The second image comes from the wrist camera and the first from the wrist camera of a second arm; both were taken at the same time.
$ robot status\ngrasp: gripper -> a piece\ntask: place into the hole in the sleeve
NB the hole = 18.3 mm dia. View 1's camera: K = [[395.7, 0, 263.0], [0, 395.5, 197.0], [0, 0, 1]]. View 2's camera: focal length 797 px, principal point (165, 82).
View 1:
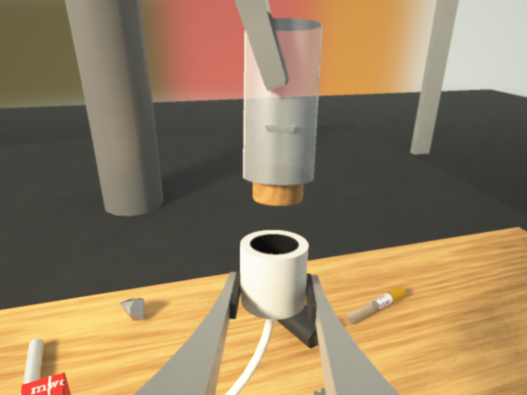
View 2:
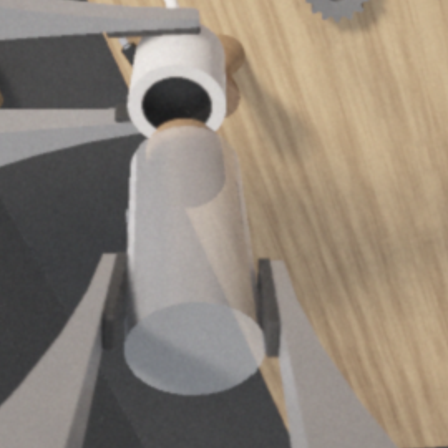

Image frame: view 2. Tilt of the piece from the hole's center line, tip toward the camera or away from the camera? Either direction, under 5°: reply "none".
none
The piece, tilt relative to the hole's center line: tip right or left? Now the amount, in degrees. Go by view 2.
4° left
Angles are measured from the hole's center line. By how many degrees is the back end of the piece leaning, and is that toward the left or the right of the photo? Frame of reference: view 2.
4°, toward the right.
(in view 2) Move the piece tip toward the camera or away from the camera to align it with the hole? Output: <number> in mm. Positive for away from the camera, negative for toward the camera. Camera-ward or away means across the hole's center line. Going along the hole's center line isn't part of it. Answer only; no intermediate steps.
-0.6
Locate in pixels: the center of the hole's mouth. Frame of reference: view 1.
(274, 243)
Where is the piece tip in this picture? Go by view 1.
(277, 199)
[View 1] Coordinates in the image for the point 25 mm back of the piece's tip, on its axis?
(279, 129)
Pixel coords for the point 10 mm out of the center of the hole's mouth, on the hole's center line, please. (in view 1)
(274, 218)
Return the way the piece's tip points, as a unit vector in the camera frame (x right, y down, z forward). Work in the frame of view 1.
[-0.02, 0.97, 0.26]
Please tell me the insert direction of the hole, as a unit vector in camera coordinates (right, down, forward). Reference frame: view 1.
[-0.01, 0.95, 0.32]
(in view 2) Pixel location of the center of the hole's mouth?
(176, 106)
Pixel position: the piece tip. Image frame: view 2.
(184, 148)
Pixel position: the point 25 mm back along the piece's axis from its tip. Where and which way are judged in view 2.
(188, 220)
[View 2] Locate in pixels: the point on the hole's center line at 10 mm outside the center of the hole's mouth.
(175, 129)
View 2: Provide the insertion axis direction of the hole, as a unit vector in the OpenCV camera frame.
[0.05, -0.54, 0.84]
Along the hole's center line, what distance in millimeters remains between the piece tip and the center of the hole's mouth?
16.5 mm
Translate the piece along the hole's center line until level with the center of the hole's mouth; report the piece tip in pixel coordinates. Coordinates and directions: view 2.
(186, 109)
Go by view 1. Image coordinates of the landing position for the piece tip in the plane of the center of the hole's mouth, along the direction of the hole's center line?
(276, 241)
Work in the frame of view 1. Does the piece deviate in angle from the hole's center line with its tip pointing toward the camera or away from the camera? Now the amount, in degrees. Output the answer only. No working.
4° toward
